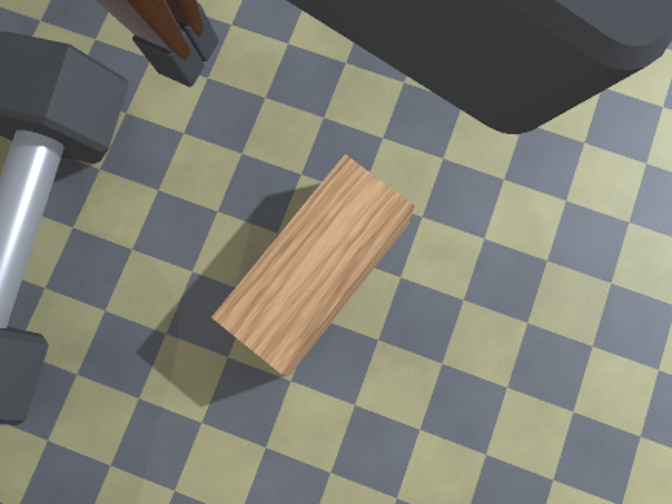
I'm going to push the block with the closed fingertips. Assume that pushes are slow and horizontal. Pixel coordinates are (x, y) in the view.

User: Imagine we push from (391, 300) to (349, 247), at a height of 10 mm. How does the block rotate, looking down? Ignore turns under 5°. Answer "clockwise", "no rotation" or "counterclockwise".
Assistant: counterclockwise
